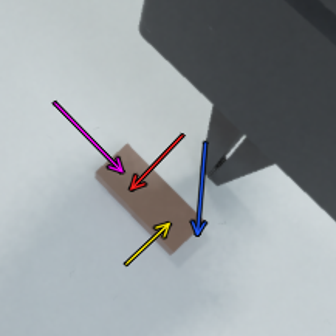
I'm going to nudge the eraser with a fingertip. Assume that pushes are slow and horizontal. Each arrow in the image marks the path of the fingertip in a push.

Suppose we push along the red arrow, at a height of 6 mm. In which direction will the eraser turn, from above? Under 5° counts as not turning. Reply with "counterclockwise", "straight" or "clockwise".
counterclockwise
